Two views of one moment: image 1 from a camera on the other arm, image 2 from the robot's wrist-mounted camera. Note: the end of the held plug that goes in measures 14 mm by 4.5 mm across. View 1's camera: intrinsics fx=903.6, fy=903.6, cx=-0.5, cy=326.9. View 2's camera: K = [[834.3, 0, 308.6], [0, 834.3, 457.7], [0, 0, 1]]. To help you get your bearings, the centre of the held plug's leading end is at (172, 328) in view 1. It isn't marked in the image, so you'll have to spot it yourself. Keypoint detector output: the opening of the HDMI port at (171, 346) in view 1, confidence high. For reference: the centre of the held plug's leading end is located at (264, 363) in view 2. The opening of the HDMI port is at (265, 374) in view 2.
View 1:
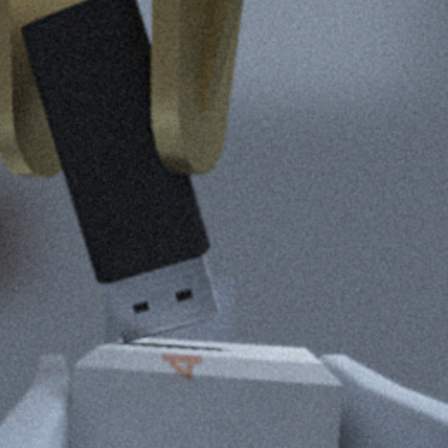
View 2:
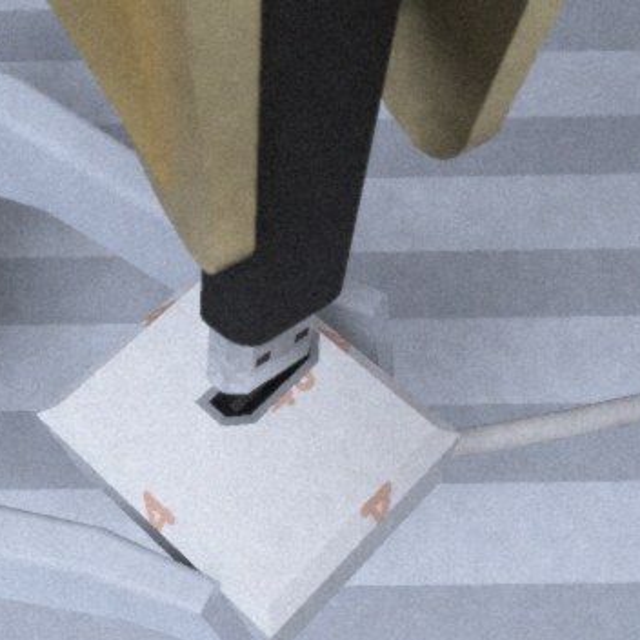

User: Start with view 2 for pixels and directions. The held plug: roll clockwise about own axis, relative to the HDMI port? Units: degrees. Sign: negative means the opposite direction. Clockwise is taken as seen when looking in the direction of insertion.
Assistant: 0.7
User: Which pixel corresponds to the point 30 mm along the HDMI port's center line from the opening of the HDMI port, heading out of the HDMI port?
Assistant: (248, 214)
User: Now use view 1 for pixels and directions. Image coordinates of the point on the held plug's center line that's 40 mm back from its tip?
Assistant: (89, 53)
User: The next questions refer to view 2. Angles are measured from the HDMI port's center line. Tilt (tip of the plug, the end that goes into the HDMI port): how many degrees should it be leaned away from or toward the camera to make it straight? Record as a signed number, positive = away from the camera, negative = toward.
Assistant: 18.3°
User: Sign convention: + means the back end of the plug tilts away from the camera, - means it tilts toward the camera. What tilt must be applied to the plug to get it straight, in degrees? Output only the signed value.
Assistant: -18.3
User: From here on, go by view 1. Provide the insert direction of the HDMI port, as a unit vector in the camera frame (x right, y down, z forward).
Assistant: [-0.05, 1.00, 0.05]
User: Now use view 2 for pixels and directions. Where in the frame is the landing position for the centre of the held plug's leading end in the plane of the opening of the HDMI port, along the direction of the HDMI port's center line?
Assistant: (265, 373)
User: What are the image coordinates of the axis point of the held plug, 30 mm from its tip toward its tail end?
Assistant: (296, 115)
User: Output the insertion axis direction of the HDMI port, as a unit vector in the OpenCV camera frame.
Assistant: [0.00, 0.35, 0.94]
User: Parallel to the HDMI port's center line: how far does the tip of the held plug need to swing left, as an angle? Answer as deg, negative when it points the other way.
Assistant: -9.7
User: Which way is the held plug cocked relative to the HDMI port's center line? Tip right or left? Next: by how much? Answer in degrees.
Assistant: Left, 9.7°
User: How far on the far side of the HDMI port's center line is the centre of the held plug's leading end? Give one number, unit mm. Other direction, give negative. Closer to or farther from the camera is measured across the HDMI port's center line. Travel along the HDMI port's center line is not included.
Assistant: 0.0
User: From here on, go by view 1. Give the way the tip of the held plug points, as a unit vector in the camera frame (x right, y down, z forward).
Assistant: [0.30, 0.95, 0.08]
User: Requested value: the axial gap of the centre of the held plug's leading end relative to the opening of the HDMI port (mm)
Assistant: 2.6 mm
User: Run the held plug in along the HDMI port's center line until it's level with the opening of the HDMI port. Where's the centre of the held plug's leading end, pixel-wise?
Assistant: (171, 346)
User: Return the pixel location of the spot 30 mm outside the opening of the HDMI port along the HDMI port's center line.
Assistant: (184, 133)
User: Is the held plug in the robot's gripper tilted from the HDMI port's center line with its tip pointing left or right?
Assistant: Right
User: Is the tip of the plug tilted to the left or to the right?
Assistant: The tip is tilted to the right.
